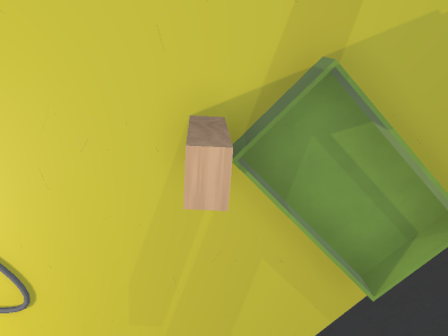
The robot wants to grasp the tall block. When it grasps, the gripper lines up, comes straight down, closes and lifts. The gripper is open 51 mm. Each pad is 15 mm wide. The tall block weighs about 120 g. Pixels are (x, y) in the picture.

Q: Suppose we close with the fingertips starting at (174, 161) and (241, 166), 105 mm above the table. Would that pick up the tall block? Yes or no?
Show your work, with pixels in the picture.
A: Way in: clear.
The fingers overlap it by 20 mm from their tips.
Width at the pads: 33 mm
Once gripped, the pads press on it head-on.
Weight: about 120 g
Center of mass: (206, 157), 6 mm horizontally from the middle of where it's gripped
The pads can hold that.
Answer: Yes
